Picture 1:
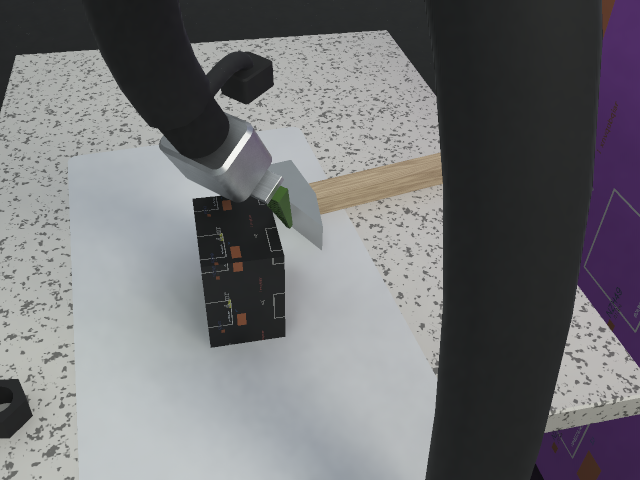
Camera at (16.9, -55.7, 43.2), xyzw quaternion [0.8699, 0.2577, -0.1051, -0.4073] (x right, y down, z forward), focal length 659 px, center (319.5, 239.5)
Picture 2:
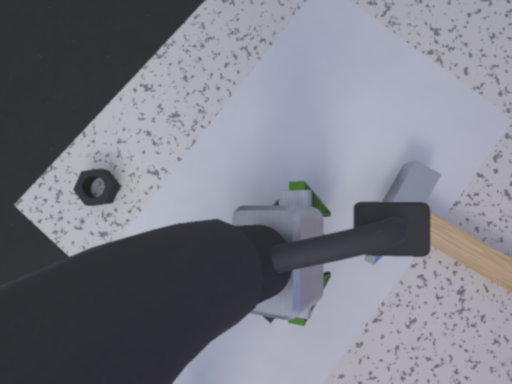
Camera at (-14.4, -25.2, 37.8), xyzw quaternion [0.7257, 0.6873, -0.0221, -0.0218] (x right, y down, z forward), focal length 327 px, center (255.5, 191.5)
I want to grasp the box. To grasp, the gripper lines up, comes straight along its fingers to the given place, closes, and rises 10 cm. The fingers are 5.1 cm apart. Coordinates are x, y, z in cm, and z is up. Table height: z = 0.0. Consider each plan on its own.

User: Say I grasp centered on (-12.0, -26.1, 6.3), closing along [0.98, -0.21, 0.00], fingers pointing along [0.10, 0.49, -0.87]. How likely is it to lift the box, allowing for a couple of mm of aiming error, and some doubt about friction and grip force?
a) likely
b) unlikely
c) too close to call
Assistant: b

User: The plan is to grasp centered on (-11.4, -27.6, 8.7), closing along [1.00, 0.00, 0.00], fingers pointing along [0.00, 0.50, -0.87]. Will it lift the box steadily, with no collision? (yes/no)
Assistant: no
